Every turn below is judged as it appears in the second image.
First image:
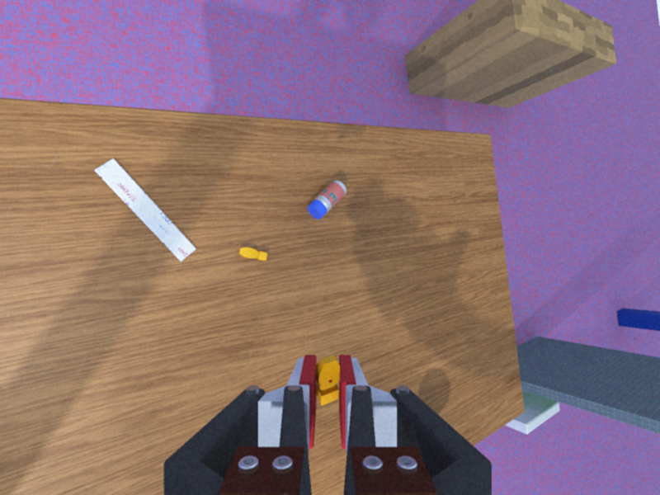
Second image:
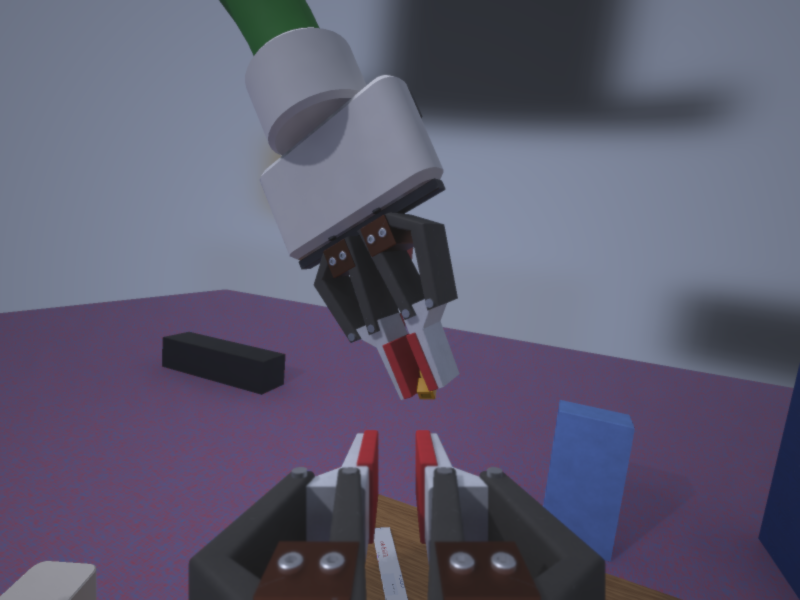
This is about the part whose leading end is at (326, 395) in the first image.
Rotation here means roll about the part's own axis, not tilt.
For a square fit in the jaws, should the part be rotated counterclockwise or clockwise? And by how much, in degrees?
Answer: Counterclockwise, 23°
